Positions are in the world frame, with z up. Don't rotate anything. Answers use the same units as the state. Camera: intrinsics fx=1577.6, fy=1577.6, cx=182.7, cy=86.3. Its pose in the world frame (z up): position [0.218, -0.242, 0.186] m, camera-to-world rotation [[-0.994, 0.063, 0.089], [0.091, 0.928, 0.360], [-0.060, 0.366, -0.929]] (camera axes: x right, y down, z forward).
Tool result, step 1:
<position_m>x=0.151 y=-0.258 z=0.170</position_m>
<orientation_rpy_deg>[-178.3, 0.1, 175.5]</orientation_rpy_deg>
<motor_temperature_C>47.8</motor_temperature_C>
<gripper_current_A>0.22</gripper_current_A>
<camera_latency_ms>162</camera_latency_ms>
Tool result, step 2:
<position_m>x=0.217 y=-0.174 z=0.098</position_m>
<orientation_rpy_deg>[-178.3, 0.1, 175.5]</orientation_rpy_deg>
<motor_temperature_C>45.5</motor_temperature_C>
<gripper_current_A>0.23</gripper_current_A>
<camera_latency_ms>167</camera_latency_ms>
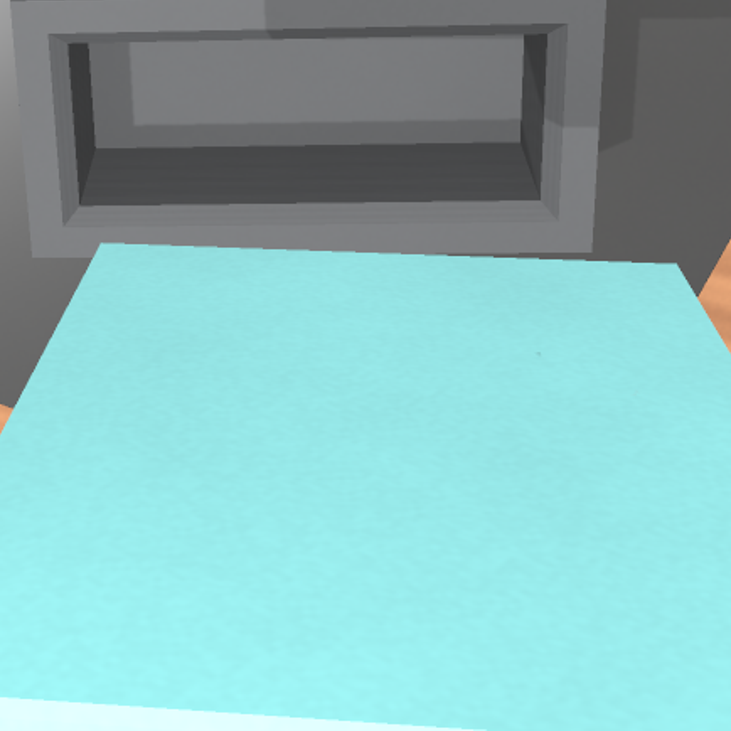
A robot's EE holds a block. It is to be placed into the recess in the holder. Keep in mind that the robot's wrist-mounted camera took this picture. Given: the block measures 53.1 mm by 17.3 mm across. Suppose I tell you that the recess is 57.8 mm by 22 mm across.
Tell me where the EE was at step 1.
x=0.151 y=-0.258 z=0.170
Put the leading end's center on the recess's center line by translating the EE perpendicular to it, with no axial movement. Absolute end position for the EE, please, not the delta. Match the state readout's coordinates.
x=0.223 y=-0.176 z=0.098
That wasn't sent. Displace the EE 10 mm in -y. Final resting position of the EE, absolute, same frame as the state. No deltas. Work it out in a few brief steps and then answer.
Now at x=0.217 y=-0.174 z=0.098
Move by x=0.000 y=-0.010 z=0.000
x: 0.217 + 0.000 = 0.217
y: -0.174 - 0.010 = -0.184
z: 0.098 + 0.000 = 0.098
So: x=0.217 y=-0.184 z=0.098
